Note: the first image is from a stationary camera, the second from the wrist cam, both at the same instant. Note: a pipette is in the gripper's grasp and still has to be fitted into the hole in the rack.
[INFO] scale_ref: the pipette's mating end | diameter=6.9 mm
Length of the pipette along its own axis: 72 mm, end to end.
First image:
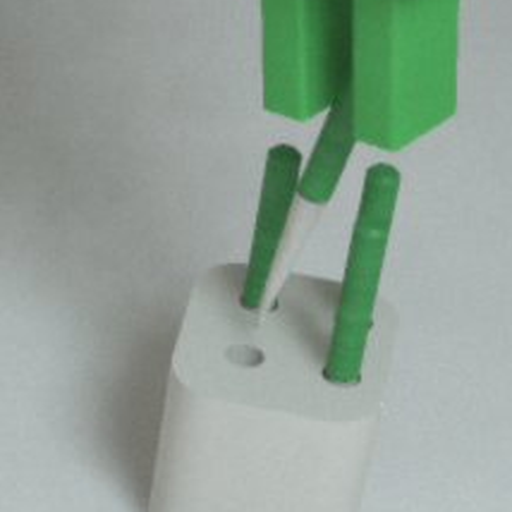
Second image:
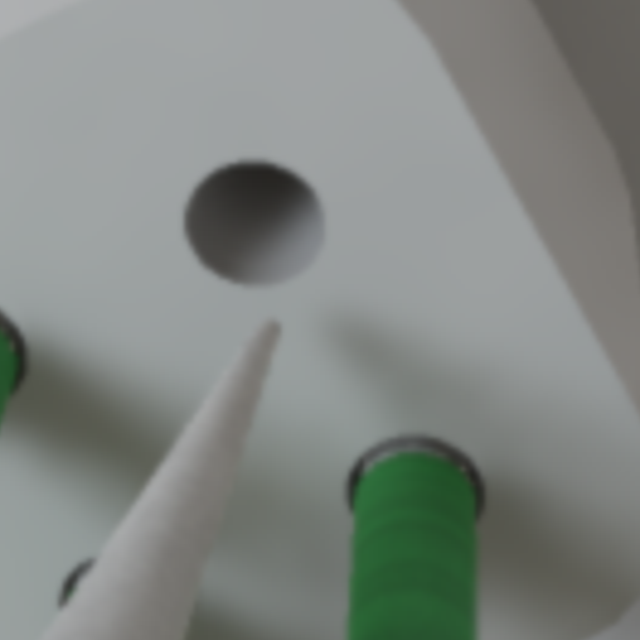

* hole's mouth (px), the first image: (244, 355)
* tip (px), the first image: (256, 326)
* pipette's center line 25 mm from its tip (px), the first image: (296, 233)
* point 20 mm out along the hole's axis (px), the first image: (258, 274)
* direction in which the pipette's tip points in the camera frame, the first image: [-0.28, 0.66, 0.70]
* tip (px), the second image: (269, 329)
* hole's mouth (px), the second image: (254, 224)
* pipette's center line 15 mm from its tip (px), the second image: (199, 473)
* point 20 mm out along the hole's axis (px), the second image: (228, 394)
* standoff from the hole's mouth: 5 mm
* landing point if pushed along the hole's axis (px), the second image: (274, 290)
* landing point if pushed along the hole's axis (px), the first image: (252, 344)

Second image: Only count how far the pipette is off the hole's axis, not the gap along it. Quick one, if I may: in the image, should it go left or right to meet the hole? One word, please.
left

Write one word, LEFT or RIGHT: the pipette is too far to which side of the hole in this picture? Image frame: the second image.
RIGHT

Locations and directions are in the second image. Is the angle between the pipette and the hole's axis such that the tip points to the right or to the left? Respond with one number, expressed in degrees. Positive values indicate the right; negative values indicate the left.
+10

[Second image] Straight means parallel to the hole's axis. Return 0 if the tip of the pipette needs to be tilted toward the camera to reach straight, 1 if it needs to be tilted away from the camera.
1

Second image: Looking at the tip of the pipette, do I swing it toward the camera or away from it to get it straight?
Away

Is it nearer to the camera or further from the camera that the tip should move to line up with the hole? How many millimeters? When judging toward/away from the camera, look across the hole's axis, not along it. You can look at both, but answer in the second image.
nearer, 4 mm

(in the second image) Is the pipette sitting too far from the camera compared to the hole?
Yes

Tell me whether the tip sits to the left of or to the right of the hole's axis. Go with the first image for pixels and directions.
right

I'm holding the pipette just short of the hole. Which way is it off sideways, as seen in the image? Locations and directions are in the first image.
Right.
